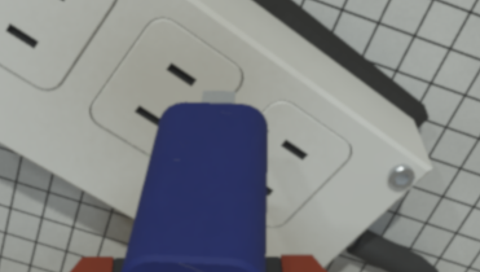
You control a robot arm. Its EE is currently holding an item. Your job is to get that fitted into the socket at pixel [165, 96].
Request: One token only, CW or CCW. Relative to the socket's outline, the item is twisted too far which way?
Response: CCW
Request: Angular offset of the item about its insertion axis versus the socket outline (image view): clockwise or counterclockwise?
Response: counterclockwise
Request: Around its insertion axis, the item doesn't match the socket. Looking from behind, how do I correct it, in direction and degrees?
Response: Clockwise by 36°
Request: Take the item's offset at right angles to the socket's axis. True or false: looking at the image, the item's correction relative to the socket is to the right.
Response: False
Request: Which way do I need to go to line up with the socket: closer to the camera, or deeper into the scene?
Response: Deeper into the scene.
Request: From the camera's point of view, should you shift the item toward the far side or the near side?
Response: The far side
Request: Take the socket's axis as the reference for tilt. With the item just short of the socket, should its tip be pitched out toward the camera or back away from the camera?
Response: Out toward the camera
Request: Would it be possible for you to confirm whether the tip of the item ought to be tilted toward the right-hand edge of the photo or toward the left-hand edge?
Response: It ought to be tilted toward the left-hand edge.
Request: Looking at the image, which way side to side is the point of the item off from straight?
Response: Right
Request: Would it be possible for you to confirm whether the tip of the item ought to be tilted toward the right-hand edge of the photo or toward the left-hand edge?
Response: It ought to be tilted toward the left-hand edge.
